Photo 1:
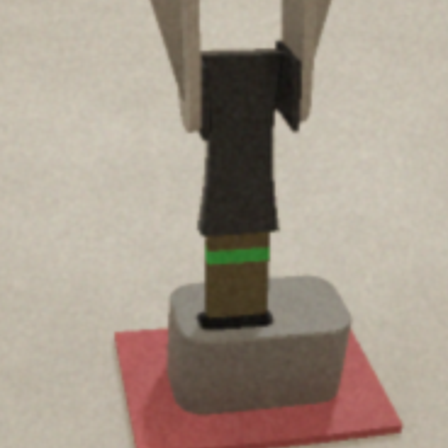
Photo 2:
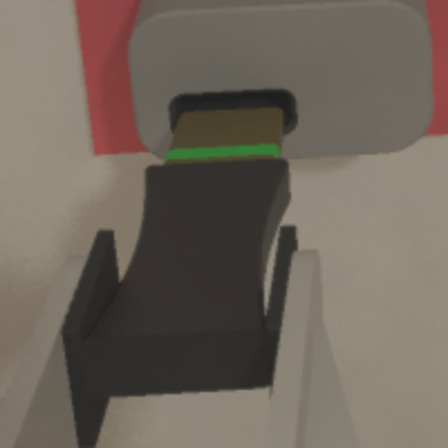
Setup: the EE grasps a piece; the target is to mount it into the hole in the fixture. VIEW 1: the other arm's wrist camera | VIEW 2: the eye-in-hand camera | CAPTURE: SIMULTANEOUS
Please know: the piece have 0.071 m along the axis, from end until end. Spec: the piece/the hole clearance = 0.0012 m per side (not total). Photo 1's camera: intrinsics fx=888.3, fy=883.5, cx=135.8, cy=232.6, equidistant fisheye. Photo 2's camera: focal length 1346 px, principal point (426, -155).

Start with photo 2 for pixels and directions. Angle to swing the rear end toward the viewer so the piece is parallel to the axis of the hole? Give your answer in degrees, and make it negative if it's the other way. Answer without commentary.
-9
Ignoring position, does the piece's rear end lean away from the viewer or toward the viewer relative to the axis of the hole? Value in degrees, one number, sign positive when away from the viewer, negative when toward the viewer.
-9
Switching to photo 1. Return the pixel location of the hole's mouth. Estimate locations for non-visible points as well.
(235, 318)
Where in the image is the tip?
(236, 311)
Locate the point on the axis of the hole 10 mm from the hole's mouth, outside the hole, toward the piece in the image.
(238, 289)
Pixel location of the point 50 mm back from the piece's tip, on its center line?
(239, 134)
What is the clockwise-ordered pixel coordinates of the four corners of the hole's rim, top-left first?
(198, 313), (265, 308), (272, 323), (203, 329)
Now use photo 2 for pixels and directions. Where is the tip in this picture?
(232, 122)
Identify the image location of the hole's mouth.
(233, 114)
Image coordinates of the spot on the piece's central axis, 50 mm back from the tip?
(198, 271)
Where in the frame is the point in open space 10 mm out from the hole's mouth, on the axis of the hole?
(229, 147)
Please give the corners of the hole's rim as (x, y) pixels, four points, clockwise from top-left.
(173, 99), (290, 92), (292, 130), (177, 137)
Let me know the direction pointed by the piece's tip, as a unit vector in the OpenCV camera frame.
[-0.05, -0.18, 0.98]
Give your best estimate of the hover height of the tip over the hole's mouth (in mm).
2 mm
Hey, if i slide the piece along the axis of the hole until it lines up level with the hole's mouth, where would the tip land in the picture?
(233, 114)
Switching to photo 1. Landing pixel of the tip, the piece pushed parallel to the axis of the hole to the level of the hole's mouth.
(235, 319)
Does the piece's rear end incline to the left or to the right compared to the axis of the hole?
Left
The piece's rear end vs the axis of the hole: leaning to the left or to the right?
Left
